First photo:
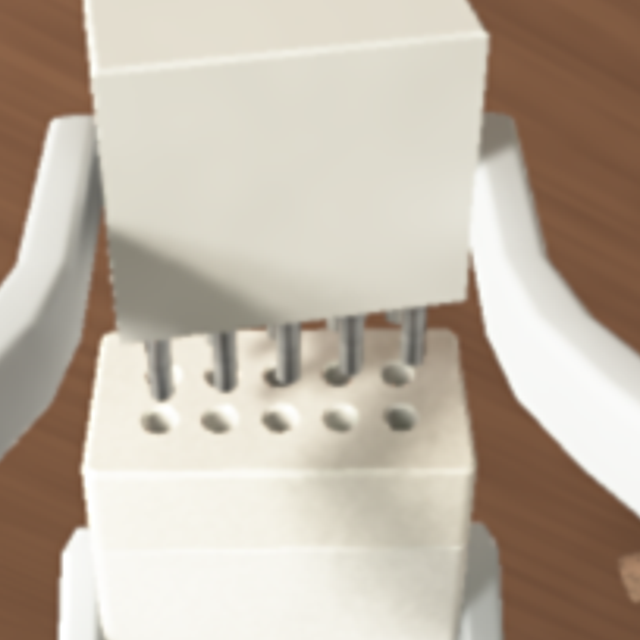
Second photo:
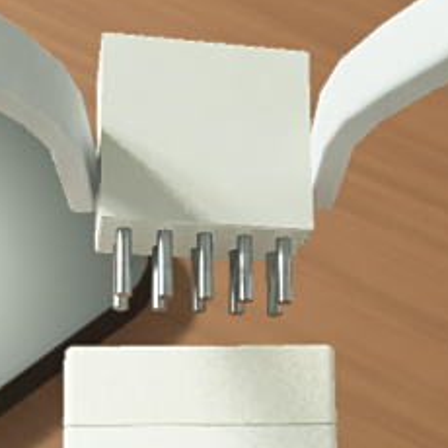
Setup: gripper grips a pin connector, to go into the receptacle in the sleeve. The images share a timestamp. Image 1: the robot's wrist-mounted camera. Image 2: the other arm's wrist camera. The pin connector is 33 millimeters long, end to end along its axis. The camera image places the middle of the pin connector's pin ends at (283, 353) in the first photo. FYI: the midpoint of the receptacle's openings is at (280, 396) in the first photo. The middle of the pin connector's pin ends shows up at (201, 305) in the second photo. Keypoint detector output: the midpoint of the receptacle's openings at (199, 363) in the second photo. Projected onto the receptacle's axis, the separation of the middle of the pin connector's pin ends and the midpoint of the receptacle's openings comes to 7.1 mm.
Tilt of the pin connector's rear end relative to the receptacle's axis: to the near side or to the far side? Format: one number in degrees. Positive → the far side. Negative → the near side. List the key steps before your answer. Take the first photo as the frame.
If it were straight, the pin connector would be seen about 45° from end-on
It's seen about 45° from end-on
Its rear end leans 45 - 45 = 0°
=> 0

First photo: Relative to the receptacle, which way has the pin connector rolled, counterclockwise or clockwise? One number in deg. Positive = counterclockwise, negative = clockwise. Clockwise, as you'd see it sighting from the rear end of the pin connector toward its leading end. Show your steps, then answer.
Across its leading end, its midline runs from (147, 371) to (415, 335)
Matched to the receptacle, that would run from (147, 354) to (419, 351)
So it's rolled about 10° counterclockwise
=> 10

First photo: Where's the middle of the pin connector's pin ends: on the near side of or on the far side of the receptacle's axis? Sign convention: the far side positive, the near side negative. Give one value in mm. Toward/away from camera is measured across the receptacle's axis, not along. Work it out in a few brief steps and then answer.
The first photo: leading end at (283, 353), receptacle at (280, 396)
The second photo: leading end at (201, 305), receptacle at (199, 363)
Let g be the gap along the axis, d the offset away from the first photo's camera, and s the offset to the right in the first photo
s ≈ 0.3 mm
In the first photo it looks 3.4 mm out along the axis: 0.69 g + 0.73 d = 3.4
In the second photo it looks 7.3 mm out along the axis: 0.97 g - 0.25 d = 7.3
Solving: g = 7.0 mm, d = -2.0 mm
=> -2.0

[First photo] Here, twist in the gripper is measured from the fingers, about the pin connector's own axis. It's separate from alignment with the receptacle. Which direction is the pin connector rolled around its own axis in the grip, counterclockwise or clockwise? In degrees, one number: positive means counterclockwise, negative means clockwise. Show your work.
Across its leading end, its midline runs from (147, 371) to (415, 335)
Square in the fingers, that would run from (147, 354) to (419, 351)
So it's rolled about 10° counterclockwise
=> 10

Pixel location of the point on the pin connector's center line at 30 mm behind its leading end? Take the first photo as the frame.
(281, 44)

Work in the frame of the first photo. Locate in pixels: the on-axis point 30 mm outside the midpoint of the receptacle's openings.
(277, 110)

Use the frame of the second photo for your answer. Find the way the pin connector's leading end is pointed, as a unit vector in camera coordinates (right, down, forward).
[0.01, 0.99, -0.15]

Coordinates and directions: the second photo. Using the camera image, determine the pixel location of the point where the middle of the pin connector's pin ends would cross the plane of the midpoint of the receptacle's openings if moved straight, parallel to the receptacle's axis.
(202, 359)

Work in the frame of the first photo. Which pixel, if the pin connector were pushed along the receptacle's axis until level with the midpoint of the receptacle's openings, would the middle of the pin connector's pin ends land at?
(283, 413)
